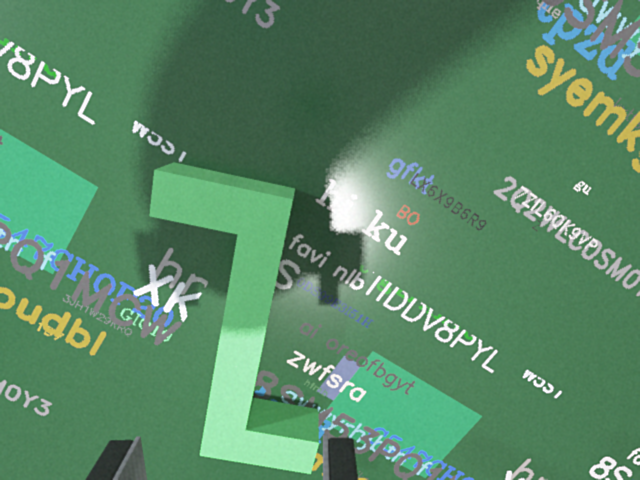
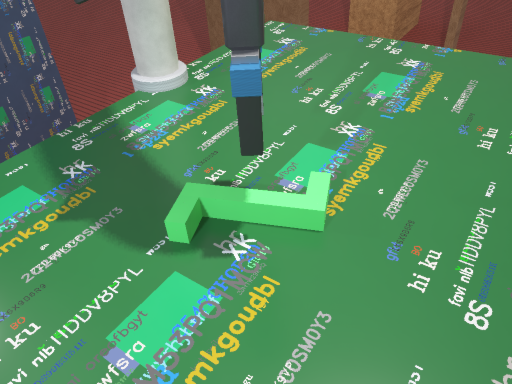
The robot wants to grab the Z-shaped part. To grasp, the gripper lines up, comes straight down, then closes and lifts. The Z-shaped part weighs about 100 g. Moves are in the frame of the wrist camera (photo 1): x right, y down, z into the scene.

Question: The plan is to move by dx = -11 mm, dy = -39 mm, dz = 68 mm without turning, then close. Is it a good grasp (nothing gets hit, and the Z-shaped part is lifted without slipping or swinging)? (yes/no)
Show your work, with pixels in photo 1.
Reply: Open fingertips: [179, 306] and [299, 305]
Their height above the table: 15 mm
Way in: clear.
The fingers overlap it by 11 mm from their tips.
Width at the pads: 23 mm
Once gripped, the pads press on it head-on.
Weight: about 100 g
Center of mass: [245, 326], 12 mm horizontally from the middle of where it's gripped
The pads can hold that.
Answer: yes

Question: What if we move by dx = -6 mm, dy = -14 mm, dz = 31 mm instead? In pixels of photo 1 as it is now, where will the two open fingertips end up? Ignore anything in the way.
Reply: [162, 383] and [308, 381]

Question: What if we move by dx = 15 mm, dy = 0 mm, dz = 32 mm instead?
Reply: [216, 417] and [360, 416]

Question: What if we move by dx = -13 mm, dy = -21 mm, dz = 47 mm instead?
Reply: [158, 354] and [292, 353]

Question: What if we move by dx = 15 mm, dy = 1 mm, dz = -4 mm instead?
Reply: [185, 469] and [369, 467]

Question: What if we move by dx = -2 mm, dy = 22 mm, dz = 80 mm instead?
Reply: [204, 420] and [317, 419]

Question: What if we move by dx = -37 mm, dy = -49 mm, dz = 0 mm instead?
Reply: [31, 309] and [210, 308]

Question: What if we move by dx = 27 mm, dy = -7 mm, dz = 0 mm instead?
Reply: [229, 438] and [407, 436]
